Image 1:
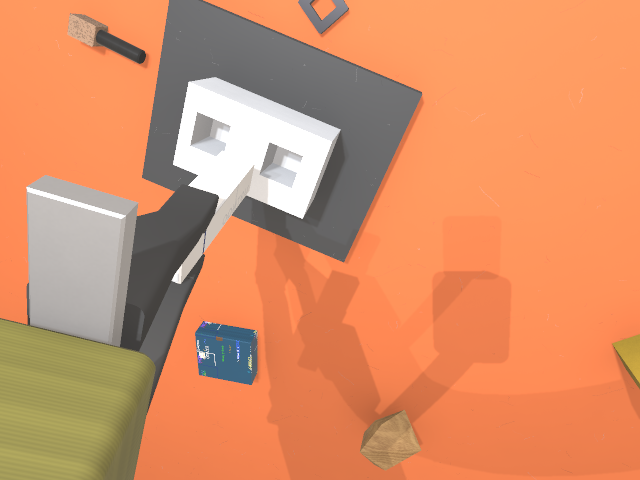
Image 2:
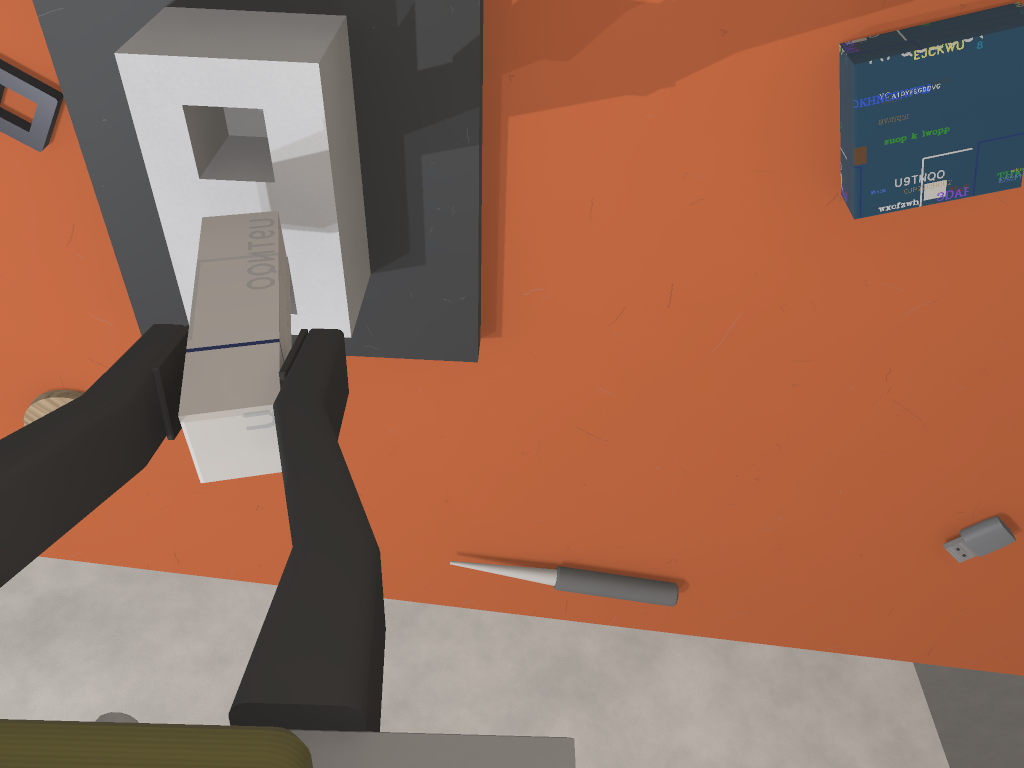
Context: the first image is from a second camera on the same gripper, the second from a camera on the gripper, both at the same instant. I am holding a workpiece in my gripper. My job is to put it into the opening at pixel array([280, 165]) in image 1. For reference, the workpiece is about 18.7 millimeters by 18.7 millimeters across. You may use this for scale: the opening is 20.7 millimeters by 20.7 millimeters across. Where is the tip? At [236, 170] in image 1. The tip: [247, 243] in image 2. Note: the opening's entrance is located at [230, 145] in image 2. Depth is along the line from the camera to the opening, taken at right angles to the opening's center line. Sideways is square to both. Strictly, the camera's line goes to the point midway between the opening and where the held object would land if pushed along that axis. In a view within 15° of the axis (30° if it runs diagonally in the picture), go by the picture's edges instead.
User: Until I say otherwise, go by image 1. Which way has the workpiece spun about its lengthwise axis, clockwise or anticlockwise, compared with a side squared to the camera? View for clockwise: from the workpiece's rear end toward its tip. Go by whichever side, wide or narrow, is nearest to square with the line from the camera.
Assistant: anticlockwise
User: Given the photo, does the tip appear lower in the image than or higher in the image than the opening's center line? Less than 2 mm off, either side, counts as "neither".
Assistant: neither
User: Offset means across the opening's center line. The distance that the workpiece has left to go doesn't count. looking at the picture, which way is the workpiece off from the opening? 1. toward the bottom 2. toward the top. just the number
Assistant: 2
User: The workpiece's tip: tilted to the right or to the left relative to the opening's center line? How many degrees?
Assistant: 5.0° right
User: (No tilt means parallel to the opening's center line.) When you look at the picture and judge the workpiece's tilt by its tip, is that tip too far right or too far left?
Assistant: The tip is too far right.
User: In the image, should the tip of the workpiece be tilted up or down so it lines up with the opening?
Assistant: down
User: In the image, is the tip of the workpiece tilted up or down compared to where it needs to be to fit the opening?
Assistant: up
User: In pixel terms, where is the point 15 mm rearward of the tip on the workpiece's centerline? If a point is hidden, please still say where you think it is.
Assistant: [224, 184]
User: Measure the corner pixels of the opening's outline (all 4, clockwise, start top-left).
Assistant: [269, 142], [303, 156], [291, 188], [259, 174]
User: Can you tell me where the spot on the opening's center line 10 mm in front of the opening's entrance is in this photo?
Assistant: [275, 170]
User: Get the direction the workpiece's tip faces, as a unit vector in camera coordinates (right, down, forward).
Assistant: [0.26, -0.62, 0.74]
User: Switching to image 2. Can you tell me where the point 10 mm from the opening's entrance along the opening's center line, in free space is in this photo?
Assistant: [218, 162]
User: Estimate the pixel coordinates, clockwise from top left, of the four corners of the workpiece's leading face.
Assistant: [207, 218], [274, 212], [285, 267], [221, 273]
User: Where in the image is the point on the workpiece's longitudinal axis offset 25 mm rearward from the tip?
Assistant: [245, 298]
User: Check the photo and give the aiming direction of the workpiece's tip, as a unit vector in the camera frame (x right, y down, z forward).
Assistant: [-0.21, -0.65, 0.73]
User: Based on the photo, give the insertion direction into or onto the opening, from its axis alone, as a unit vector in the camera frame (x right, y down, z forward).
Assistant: [0.04, -0.66, 0.75]
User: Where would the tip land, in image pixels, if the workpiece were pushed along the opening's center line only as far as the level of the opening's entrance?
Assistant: [264, 210]
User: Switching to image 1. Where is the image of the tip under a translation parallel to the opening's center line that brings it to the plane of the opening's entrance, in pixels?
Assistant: [247, 162]
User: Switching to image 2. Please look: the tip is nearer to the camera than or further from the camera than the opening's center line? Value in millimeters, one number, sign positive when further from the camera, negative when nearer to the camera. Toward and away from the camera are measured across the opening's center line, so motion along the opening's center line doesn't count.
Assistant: 12.3
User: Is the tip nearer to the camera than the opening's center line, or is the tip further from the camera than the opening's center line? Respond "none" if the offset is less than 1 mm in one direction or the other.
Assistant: further
